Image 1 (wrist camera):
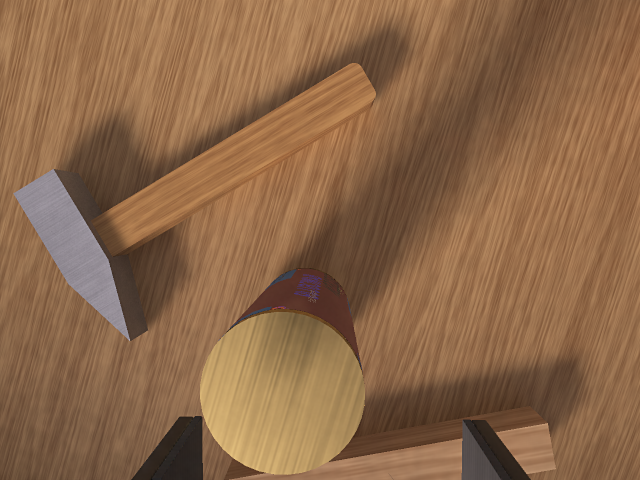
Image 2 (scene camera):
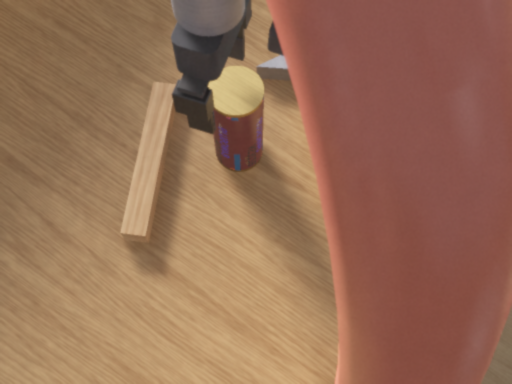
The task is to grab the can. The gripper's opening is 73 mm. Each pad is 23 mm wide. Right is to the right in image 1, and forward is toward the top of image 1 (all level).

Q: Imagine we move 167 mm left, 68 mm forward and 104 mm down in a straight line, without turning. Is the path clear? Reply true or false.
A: false
